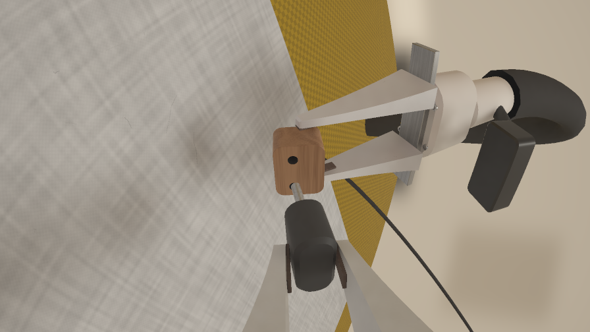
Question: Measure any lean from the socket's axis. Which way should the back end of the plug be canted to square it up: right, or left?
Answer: It should be canted left.

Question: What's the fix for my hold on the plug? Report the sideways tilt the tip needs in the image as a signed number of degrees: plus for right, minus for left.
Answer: 8°

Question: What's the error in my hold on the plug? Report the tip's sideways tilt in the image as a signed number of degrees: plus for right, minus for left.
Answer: -8°

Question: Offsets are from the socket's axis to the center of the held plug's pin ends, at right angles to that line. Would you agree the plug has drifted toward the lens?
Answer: Yes

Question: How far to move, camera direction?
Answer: 1.7 mm away from the camera.

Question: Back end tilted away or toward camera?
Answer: toward

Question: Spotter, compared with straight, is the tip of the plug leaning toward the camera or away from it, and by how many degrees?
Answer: Away from the camera, 3°

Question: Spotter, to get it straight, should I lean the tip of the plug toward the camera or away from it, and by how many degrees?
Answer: Toward the camera, 3°
